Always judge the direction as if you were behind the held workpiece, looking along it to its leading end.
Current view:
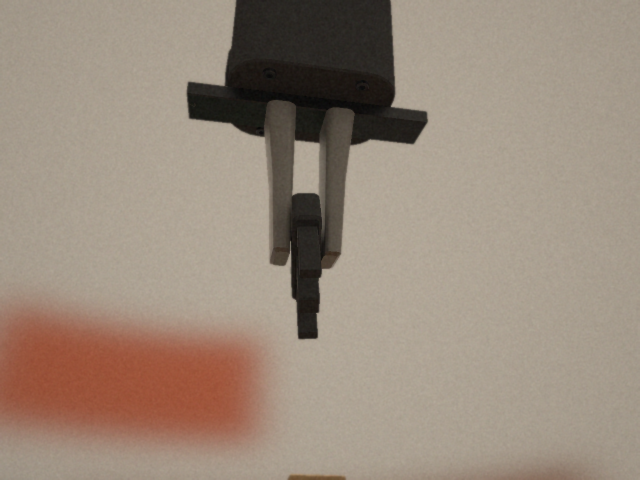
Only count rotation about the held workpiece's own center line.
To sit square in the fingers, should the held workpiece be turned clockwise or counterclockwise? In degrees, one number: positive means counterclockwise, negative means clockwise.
+7
